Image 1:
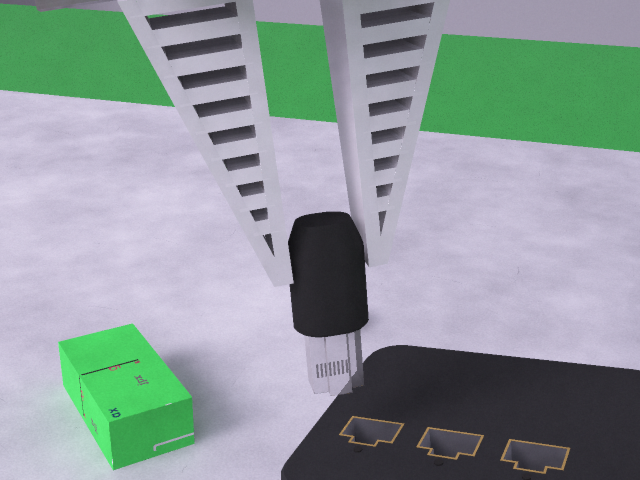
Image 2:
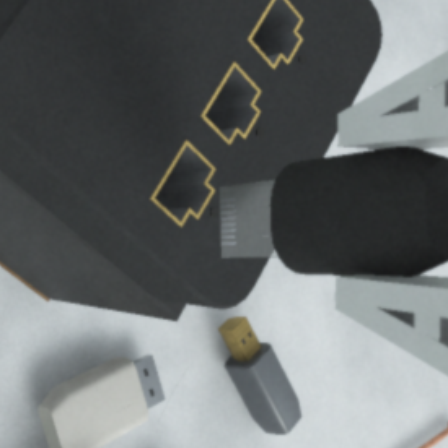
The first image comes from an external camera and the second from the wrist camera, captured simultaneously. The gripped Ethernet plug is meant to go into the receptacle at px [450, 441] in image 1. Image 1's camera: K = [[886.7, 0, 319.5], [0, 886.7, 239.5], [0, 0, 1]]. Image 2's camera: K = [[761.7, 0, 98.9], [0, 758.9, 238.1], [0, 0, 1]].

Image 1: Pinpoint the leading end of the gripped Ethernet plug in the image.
(336, 383)

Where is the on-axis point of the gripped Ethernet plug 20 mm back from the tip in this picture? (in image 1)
(329, 303)

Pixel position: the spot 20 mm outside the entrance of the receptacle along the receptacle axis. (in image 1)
(444, 363)

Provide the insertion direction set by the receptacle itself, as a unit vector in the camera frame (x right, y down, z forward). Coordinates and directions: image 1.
[0.11, 0.93, 0.35]

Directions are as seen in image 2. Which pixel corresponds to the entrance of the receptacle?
(231, 103)

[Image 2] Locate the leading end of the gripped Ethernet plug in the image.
(235, 222)

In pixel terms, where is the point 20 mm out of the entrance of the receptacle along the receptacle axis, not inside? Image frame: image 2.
(312, 86)

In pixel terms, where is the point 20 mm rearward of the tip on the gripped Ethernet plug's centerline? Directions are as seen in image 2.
(326, 216)

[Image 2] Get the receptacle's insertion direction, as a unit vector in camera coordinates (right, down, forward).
[-0.52, -0.01, 0.86]

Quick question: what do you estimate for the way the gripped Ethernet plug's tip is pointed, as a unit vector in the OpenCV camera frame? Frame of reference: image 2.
[-0.50, 0.02, 0.87]

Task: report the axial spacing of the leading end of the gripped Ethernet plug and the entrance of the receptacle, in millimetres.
13.9 mm

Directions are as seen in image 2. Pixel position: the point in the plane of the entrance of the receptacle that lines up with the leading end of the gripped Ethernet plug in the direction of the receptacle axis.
(183, 222)

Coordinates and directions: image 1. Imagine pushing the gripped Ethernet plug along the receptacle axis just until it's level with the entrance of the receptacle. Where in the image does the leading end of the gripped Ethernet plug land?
(342, 435)

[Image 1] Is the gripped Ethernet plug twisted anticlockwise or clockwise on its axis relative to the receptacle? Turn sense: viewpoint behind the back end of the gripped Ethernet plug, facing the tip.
anticlockwise

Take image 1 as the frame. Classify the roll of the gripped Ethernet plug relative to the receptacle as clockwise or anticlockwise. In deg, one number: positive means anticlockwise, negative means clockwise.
+36.5

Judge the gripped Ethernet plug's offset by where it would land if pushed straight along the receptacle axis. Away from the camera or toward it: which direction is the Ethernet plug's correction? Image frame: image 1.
Toward the camera.

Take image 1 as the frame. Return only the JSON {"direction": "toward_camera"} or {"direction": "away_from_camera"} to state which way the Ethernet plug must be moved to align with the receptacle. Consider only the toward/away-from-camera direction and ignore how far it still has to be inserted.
{"direction": "toward_camera"}

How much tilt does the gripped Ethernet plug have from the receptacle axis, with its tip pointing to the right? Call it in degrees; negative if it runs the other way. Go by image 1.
-1.8

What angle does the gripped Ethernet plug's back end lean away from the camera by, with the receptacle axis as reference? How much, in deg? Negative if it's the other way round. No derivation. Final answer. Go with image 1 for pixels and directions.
+1.4

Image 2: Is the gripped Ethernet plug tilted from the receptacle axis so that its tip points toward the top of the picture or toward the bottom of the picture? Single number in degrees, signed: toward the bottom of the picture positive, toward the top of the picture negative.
+2.2

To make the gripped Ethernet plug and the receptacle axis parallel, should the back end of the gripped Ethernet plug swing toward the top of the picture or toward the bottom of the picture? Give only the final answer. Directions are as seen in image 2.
down
